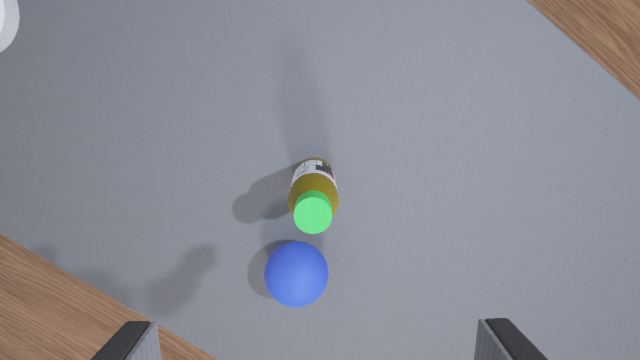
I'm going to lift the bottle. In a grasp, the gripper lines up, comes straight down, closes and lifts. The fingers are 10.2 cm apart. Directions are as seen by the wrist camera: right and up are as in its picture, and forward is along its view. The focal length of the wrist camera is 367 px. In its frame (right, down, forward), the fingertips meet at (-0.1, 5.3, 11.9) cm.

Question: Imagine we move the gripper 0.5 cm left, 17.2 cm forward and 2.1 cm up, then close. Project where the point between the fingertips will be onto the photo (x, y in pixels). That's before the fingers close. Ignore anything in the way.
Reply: (313, 219)

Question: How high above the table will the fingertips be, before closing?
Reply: 10.0 cm

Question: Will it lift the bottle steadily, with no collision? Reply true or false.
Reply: true

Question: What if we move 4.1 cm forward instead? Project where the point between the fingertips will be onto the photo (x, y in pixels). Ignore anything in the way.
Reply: (318, 300)

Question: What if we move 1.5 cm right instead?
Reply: (364, 342)

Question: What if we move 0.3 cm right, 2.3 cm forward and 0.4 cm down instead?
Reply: (327, 327)

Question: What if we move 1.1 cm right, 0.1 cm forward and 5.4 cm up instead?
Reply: (352, 174)

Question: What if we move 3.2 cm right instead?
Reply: (416, 342)

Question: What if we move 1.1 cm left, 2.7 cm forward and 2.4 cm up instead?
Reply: (289, 251)

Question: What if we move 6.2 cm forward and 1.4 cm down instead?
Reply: (318, 314)
